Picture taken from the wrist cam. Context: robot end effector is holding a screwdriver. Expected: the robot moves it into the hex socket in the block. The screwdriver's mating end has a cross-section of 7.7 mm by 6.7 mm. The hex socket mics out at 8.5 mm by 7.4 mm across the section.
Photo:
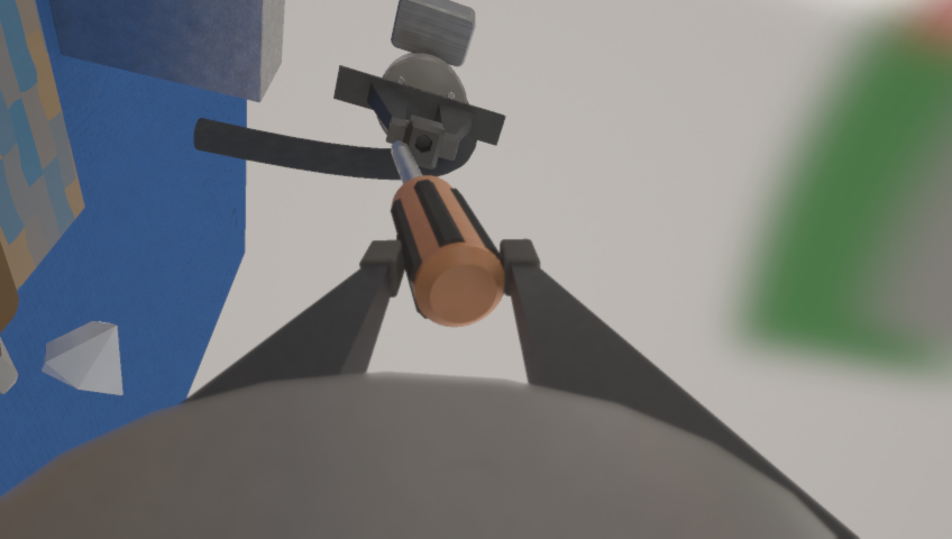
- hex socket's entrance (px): [423, 144]
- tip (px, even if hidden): [398, 148]
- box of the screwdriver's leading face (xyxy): [392, 141, 405, 155]
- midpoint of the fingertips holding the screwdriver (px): [452, 256]
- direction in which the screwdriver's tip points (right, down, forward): [-0.24, -0.46, 0.85]
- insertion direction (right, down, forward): [-0.10, -0.43, 0.90]
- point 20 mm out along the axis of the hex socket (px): [423, 154]
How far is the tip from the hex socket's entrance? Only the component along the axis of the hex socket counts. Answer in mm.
Can't tell exactly when looking along the axis: about 11 to 38 mm. A side view would help.
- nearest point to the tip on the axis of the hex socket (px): [423, 154]
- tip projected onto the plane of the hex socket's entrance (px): [400, 138]
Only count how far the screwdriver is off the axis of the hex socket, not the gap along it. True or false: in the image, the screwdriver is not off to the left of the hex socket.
False
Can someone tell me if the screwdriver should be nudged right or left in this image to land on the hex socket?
It should be nudged right.
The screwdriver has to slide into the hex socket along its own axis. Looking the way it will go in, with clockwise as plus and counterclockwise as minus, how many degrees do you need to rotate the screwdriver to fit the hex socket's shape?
+17°
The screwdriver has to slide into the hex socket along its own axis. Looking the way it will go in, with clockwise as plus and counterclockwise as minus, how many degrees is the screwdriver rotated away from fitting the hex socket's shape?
-17°
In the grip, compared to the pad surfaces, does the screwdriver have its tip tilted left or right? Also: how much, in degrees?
13° left
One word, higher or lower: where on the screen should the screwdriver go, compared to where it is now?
lower
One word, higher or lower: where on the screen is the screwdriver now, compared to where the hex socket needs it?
higher
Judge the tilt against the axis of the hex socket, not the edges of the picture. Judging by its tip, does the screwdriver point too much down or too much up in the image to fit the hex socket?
up
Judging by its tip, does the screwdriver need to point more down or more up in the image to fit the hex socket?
down
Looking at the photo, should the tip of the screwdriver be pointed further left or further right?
It should be pointed further right.
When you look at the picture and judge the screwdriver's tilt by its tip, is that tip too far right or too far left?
The tip is too far left.
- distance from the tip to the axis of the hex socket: 10.8 mm
